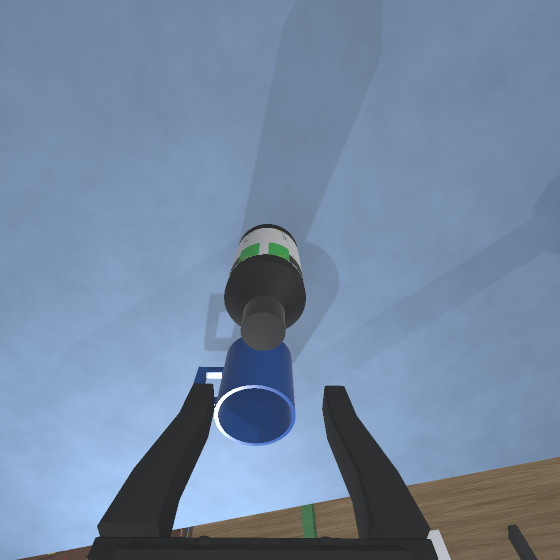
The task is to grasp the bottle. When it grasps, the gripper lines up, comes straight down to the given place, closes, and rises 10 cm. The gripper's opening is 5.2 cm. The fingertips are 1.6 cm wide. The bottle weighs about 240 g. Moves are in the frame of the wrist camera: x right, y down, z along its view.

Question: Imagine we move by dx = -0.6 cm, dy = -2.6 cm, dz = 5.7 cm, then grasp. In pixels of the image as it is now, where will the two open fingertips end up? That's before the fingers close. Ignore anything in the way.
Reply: [221, 324] and [302, 326]

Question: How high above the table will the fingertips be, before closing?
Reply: 13.7 cm

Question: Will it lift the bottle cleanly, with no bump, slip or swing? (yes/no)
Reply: yes

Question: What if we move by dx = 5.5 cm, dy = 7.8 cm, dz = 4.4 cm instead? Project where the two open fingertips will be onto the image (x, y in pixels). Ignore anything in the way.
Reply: [319, 499] and [404, 500]

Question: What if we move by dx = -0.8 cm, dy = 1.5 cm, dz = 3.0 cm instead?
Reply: [210, 405] and [302, 406]

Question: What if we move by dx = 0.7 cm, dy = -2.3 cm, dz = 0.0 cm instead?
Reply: [228, 347] and [337, 349]

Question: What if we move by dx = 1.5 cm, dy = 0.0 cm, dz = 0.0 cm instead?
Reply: [245, 396] and [354, 398]

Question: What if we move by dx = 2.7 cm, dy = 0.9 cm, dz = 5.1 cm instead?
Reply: [273, 383] and [356, 384]

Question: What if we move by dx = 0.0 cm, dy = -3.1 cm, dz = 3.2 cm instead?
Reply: [225, 322] and [315, 324]

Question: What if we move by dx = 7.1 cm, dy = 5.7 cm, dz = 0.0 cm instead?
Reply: [364, 516] and [472, 517]
